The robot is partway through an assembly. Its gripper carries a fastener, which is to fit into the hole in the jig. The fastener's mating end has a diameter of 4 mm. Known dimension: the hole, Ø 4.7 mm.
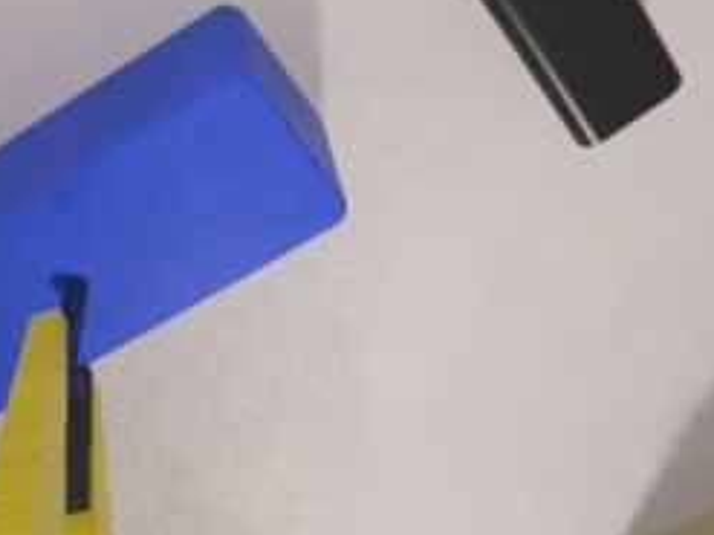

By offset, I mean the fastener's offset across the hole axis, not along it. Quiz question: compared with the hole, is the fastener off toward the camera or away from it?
Toward it

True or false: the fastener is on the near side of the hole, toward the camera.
True

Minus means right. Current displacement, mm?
-2.2 mm

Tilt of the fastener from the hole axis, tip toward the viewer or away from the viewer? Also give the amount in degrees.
10 degrees away

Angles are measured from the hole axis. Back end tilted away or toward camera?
toward

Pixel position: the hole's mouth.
(63, 283)

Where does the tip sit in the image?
(77, 284)

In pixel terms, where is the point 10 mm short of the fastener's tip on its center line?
(71, 313)

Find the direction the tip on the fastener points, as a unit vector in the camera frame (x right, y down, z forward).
[-0.03, -0.37, 0.93]

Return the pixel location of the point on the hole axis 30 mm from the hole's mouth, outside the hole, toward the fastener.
(56, 403)

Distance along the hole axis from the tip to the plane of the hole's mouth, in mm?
7.9 mm

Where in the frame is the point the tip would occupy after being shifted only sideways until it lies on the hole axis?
(62, 312)

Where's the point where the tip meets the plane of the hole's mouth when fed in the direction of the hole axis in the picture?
(78, 255)

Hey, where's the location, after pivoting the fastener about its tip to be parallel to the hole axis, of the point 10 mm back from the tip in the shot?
(75, 322)
